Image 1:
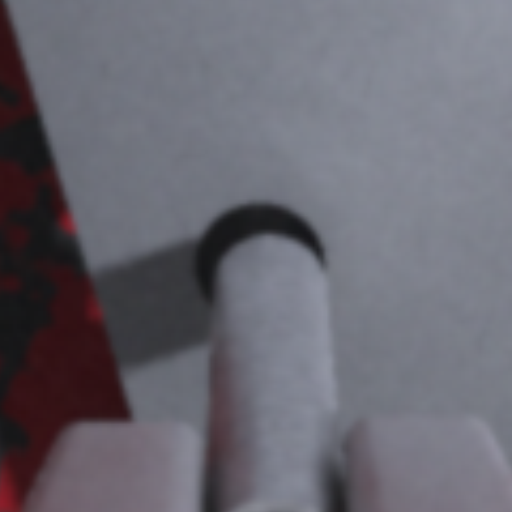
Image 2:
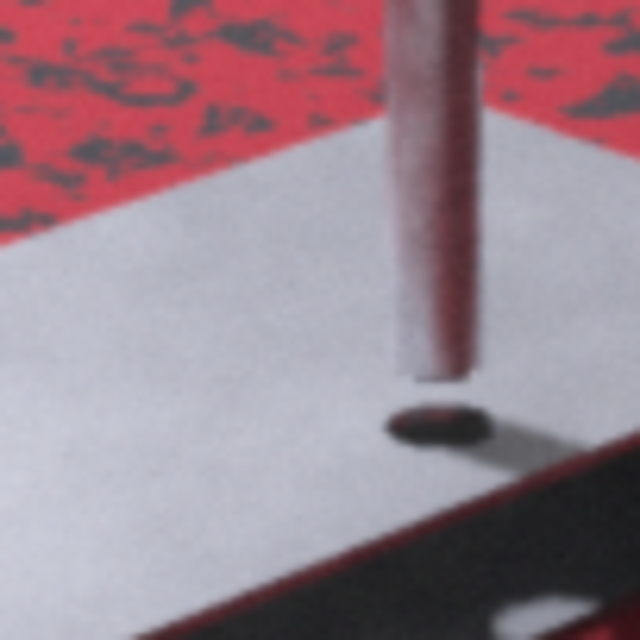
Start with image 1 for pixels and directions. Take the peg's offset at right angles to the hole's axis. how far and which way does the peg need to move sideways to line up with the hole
0.7 mm left
